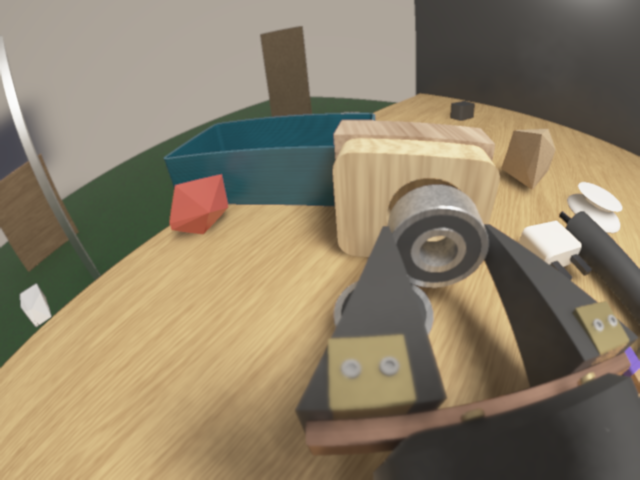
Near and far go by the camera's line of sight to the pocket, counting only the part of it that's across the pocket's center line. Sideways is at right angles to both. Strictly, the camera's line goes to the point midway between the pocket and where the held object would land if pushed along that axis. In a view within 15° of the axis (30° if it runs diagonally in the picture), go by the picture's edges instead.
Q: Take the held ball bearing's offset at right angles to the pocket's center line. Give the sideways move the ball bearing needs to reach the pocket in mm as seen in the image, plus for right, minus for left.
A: -1.9 mm

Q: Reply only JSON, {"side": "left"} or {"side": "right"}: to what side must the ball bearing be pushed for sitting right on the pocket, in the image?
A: {"side": "left"}

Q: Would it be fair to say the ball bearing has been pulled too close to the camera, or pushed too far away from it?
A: pulled
